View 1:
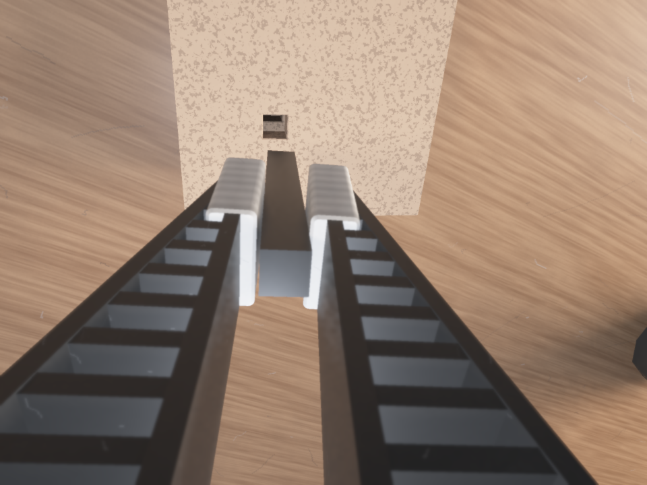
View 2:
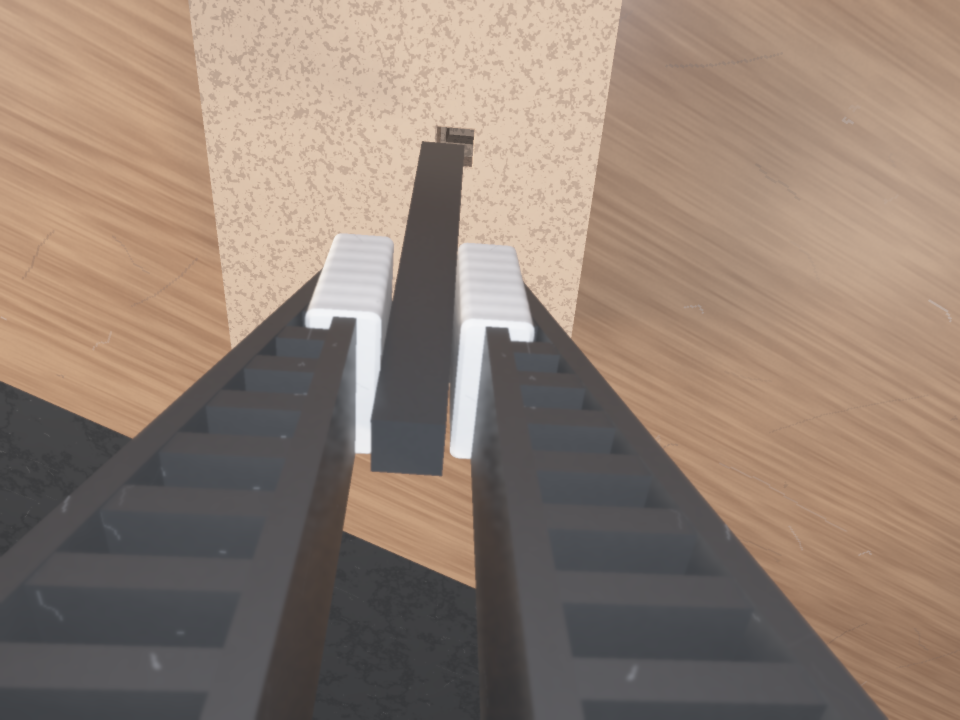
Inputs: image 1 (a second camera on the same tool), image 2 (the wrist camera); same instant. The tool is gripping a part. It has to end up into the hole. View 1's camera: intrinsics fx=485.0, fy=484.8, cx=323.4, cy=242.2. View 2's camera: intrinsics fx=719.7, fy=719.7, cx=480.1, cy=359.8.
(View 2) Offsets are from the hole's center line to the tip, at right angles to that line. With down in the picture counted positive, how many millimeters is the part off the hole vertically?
-3.0 mm
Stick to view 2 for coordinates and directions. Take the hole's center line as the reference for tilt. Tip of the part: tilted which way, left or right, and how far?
4° to the left
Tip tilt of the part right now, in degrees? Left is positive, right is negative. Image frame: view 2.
+4°
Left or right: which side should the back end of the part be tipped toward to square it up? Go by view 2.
Left
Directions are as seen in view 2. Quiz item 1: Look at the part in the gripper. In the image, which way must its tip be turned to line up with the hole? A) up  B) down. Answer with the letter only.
B
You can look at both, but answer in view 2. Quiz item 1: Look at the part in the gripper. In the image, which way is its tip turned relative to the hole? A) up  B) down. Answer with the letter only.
A
